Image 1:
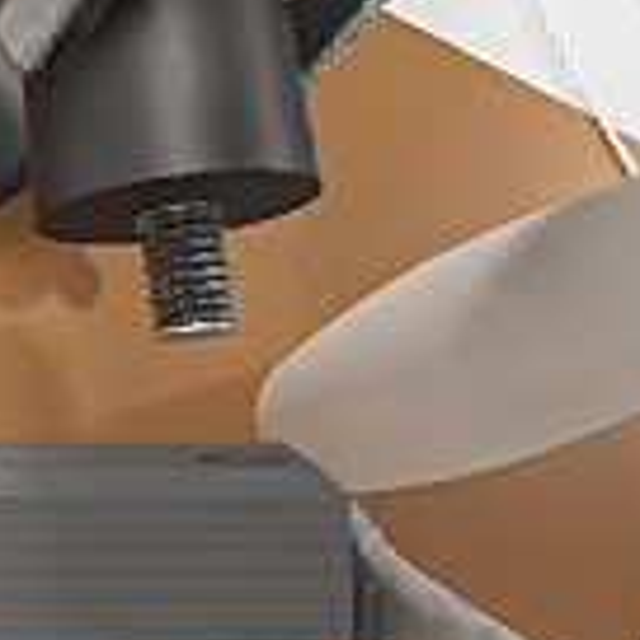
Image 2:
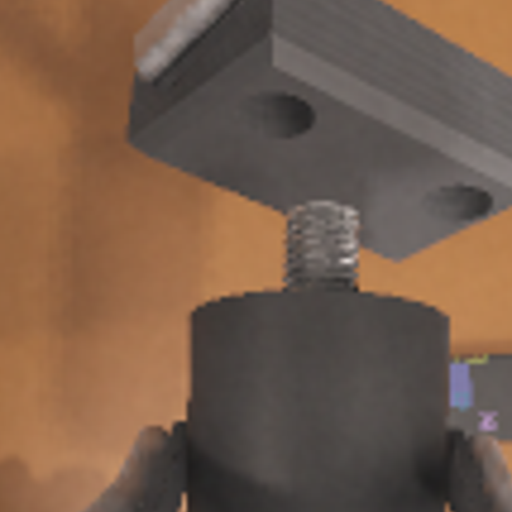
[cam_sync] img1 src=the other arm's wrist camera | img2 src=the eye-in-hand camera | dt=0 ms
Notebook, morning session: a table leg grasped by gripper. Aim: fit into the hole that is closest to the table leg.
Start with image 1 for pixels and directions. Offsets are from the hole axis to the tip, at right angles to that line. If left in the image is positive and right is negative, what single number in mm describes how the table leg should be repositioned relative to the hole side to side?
-5.5 mm
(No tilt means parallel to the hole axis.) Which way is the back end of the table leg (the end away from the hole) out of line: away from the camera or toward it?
Away from the camera
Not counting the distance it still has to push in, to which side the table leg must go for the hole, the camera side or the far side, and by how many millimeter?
To the far side, 3.9 mm.
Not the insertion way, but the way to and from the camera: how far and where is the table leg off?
3.9 mm too close to the camera
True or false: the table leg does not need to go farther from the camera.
False
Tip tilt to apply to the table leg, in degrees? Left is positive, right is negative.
+8.0°
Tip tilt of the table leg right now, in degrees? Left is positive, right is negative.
-8.0°
